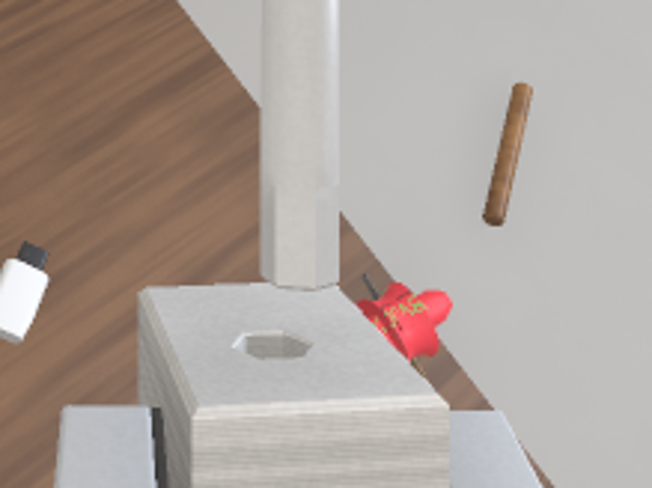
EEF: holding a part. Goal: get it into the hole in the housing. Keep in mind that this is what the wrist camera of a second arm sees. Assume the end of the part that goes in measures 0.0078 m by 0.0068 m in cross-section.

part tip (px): [299, 283]
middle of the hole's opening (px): [272, 344]
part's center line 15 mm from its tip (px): [299, 131]
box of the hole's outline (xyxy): [235, 331, 309, 358]
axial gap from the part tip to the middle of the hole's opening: 9.9 mm
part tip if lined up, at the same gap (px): [272, 252]
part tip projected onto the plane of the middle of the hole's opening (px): [299, 382]
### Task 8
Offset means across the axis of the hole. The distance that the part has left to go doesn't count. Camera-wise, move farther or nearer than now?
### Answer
Farther
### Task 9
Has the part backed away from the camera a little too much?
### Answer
No
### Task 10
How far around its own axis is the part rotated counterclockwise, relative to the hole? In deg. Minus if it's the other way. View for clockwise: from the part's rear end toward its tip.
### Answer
-23
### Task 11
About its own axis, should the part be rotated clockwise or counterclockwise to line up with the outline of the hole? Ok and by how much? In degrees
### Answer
23° counterclockwise
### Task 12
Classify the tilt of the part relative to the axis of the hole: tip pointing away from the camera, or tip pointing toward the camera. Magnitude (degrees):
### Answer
4° toward
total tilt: 4°
